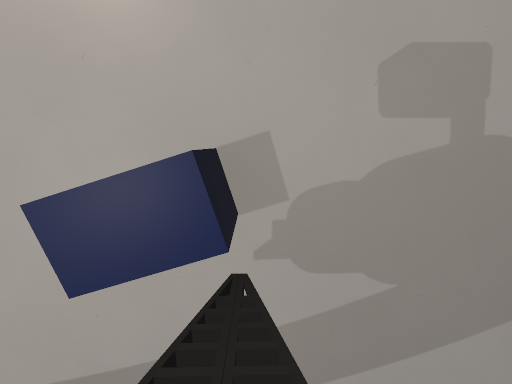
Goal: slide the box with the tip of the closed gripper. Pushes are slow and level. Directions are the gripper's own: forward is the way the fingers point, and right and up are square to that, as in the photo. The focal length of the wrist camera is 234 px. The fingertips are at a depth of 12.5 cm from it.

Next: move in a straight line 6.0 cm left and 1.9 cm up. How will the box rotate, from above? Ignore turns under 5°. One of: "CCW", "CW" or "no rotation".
CW

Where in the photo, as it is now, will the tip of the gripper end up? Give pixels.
[121, 247]

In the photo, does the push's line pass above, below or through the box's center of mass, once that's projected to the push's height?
Below it
